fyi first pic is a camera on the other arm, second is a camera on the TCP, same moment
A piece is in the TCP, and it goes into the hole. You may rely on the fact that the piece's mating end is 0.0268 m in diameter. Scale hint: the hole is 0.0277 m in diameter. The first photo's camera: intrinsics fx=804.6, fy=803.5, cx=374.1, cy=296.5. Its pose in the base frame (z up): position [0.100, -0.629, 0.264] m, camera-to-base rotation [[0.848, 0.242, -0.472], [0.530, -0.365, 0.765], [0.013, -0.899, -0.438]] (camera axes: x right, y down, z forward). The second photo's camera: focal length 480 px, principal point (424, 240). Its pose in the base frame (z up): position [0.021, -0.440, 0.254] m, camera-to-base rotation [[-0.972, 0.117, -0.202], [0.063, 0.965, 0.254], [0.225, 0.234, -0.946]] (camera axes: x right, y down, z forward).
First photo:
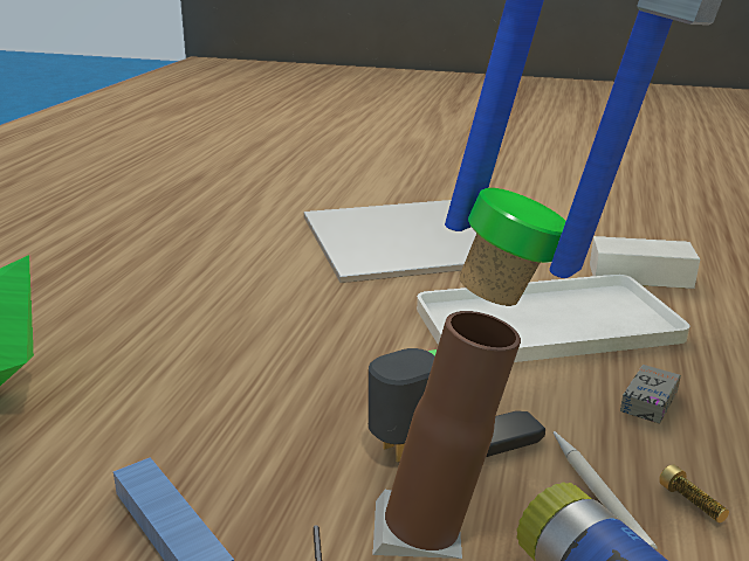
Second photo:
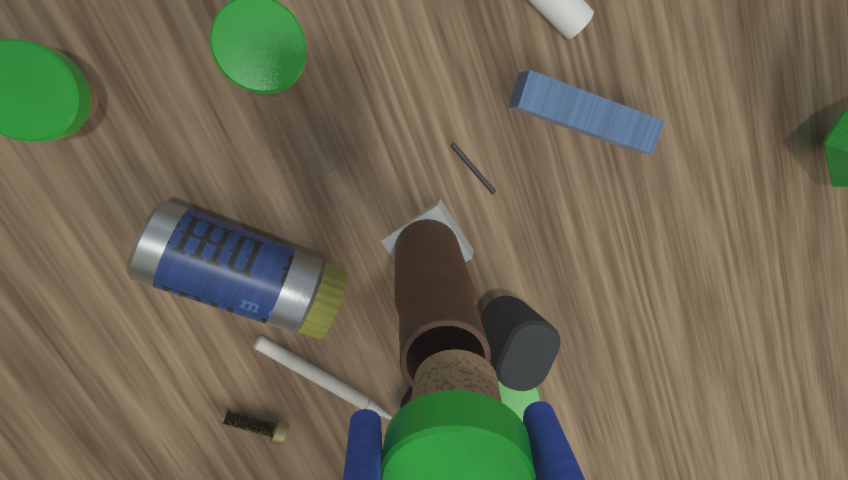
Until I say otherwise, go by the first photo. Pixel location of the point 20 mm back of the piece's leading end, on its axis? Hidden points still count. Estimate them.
(509, 244)
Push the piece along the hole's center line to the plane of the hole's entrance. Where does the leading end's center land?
(474, 332)
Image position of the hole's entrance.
(483, 329)
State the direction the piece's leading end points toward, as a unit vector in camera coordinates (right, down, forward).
[-0.35, 0.84, 0.41]
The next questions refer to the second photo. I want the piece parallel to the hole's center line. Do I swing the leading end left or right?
left
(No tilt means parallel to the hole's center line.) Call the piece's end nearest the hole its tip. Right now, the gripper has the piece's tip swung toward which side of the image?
Right
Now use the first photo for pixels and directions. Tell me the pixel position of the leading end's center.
(488, 288)
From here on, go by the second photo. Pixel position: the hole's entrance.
(445, 360)
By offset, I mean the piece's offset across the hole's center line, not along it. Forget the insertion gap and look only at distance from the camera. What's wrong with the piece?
Too close to the camera.
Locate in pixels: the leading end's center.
(455, 383)
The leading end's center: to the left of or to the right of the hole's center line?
right
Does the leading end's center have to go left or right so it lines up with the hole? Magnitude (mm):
2.0 mm left
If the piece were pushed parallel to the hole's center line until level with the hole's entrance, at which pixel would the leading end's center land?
(448, 346)
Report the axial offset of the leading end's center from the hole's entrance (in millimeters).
20.3
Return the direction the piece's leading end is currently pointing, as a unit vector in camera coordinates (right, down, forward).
[0.05, -0.43, 0.90]
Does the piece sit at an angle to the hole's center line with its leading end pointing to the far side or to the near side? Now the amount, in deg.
4 degrees to the near side
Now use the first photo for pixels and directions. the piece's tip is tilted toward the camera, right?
yes
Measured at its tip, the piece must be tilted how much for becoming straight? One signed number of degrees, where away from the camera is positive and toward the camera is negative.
+3°
